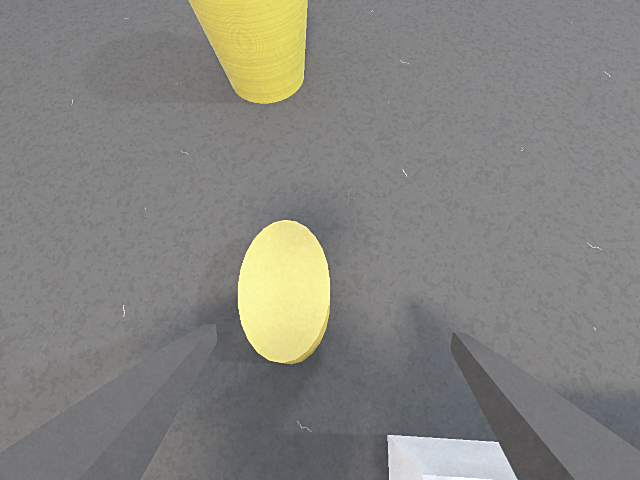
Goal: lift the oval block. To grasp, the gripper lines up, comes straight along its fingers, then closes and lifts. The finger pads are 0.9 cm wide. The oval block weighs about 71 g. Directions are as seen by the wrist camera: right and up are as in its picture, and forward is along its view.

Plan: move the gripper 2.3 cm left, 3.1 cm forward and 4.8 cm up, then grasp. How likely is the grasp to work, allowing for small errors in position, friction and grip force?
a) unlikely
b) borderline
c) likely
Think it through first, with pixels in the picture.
Open fingertips: [193, 217] and [376, 220]
Their height above the table: 4.4 cm
Way in: clear.
Between the pads: nothing. They close 1.4 cm short of it.
Answer: a

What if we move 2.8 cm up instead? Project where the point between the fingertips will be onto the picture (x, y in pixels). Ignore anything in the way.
[331, 262]

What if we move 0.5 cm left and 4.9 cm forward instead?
[319, 307]

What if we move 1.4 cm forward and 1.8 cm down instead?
[330, 366]

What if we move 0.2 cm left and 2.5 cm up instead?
[327, 271]

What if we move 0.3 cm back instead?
[332, 338]
